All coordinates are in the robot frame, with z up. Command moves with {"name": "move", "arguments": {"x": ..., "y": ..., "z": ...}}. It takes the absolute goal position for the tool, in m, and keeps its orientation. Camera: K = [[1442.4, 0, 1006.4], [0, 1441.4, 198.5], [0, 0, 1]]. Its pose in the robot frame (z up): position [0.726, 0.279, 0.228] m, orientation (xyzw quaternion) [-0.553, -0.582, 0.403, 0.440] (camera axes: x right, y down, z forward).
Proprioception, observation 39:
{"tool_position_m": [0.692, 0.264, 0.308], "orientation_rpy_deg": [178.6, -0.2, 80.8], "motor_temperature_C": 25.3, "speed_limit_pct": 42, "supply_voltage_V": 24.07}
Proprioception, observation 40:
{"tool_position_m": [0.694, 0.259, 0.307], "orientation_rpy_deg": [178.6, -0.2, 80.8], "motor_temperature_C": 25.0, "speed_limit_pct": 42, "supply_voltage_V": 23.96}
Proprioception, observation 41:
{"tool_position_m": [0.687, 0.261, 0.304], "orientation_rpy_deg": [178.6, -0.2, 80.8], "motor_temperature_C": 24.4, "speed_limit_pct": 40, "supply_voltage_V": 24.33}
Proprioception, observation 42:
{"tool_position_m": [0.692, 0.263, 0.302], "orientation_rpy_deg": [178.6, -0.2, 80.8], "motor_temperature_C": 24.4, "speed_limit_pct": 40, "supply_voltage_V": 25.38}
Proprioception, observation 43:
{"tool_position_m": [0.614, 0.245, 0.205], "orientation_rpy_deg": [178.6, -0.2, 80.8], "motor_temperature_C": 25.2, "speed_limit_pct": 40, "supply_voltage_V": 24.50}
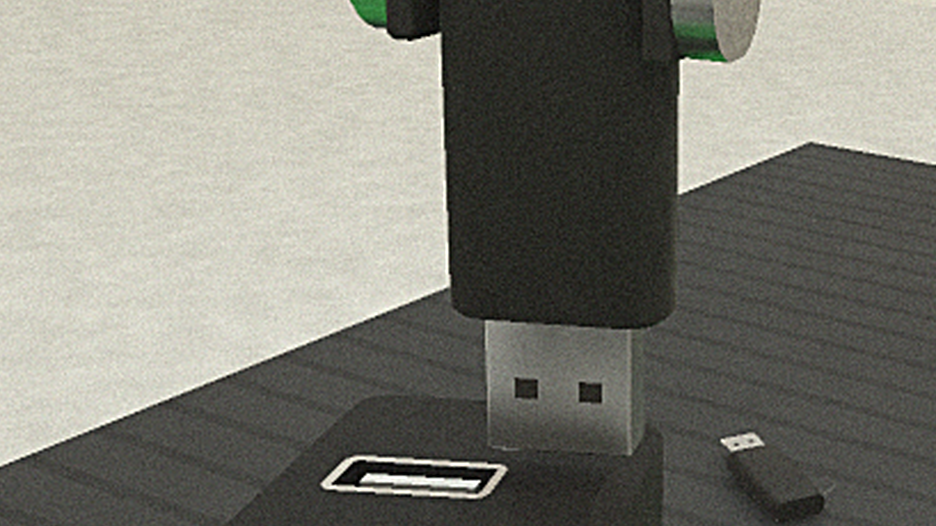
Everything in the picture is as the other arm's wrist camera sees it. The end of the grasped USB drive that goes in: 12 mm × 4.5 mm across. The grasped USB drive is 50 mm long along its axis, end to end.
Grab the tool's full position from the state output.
[0.614, 0.245, 0.205]

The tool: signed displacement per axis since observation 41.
[-0.073, -0.016, -0.099]
